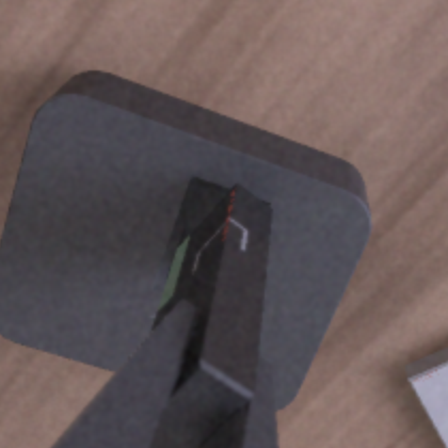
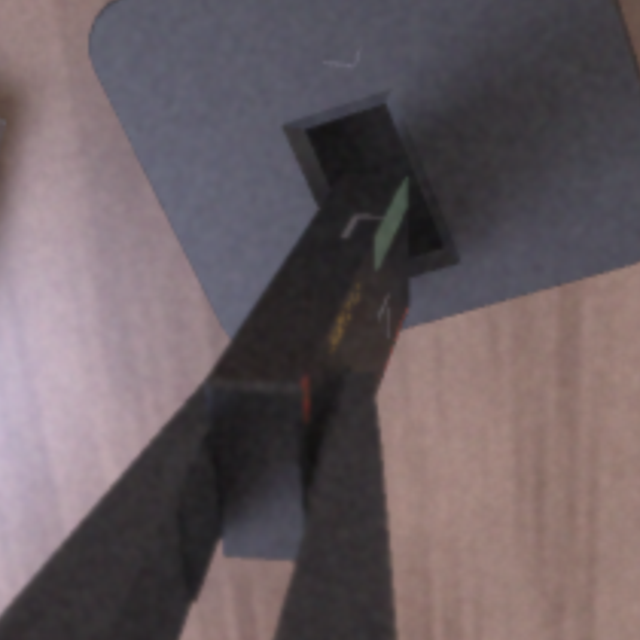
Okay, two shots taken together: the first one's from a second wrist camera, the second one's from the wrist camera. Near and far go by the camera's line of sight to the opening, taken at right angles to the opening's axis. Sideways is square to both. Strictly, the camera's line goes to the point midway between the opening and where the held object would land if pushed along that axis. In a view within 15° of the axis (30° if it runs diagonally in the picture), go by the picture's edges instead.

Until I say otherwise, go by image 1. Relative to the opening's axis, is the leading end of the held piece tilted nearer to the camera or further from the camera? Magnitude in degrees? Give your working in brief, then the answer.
If it were straight, the held piece would be seen about 25° from end-on
It's seen about 28° from end-on
Its rear end leans 28 - 25 = 3° further from the camera, so its leading end points nearer to the camera
Final answer: 3° nearer

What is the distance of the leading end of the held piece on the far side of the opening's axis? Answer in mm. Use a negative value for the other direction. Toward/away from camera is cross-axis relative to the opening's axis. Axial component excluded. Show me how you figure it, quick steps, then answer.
Image 1: leading end at (224,228), opening at (210,246)
Image 2: leading end at (377,238), opening at (373,195)
Let g be the gap along the axis, d the offset away from image 1's camera, and s the offset to the right in image 1
s ≈ 1.9 mm
In image 1 it looks -4.1 mm out along the axis: 0.45 g + 0.89 d - 0.01 s = -4.1
In image 2 it looks 5.0 mm out along the axis: 0.42 g - 0.57 d + 0.71 s = 5.0
Solving: g = 1.5 mm, d = -5.3 mm
Final answer: -5.3

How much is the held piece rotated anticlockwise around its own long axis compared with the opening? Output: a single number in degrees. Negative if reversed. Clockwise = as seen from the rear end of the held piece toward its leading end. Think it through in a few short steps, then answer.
Across its leading end, its midline runs from (209,217) to (239,239)
Matched to the opening, that would run from (205,222) to (242,234)
So it's rolled about 19° clockwise
Final answer: -19
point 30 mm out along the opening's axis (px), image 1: (189,328)
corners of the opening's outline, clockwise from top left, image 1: (198,188), (257,208), (220,302), (164,283)
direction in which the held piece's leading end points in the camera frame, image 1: [-0.04, -0.44, 0.90]
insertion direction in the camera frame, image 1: [-0.05, -0.41, 0.91]
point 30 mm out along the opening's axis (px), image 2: (326,299)
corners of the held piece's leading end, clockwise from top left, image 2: (347,175), (403,177), (407,298), (353,296)
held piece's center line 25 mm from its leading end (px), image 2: (336,322)
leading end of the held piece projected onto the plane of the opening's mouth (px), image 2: (379,233)
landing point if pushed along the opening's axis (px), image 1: (225,225)

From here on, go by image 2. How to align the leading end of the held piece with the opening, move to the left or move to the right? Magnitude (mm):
2.8 mm left

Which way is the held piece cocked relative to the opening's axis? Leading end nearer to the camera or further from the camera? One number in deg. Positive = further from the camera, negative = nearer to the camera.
+1
